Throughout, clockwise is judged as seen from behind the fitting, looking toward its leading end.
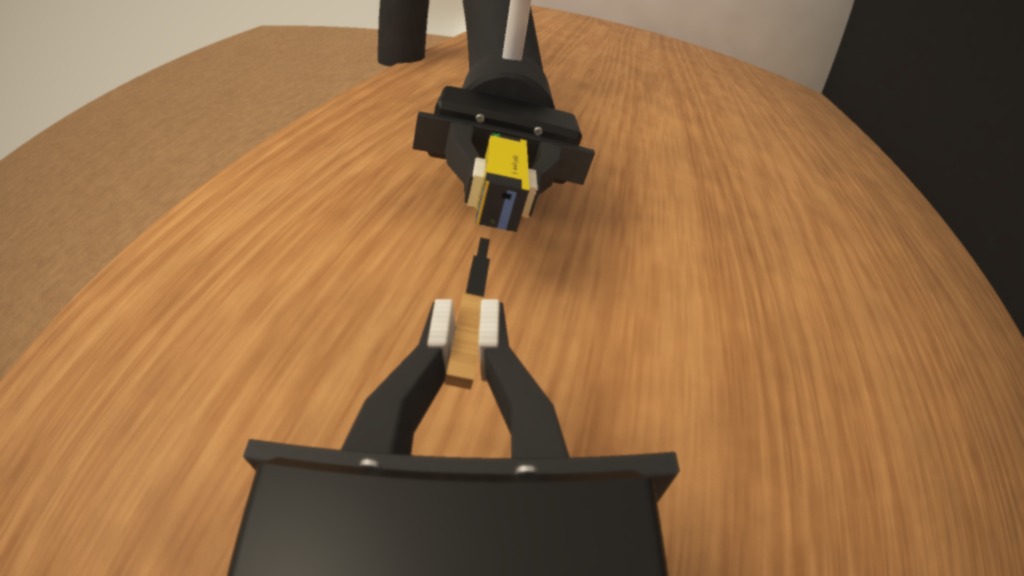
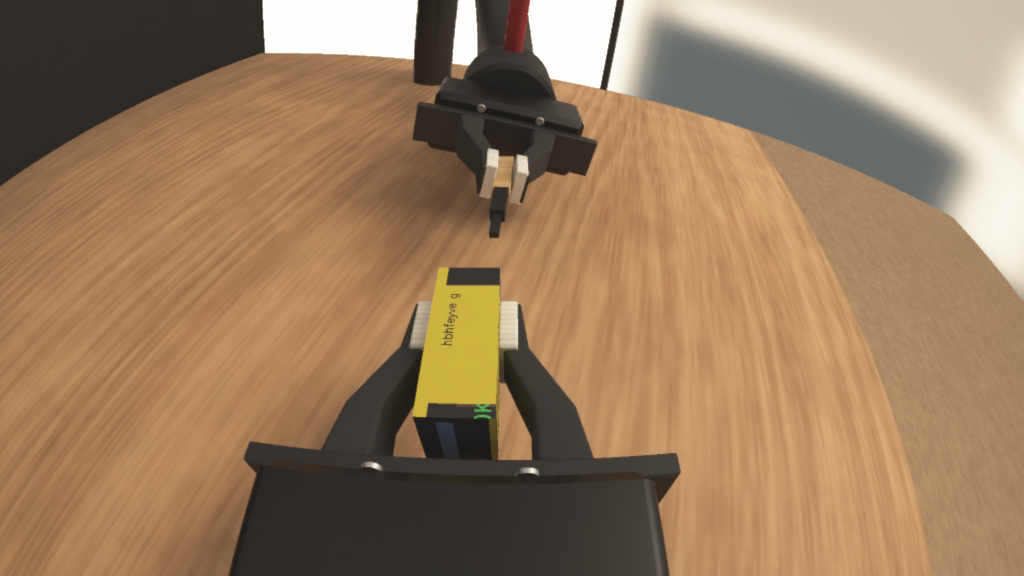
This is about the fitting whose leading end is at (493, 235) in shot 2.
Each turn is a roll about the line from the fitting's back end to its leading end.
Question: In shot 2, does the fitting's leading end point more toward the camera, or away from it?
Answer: toward

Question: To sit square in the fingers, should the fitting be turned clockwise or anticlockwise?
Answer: anticlockwise

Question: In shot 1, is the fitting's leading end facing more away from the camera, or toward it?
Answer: away
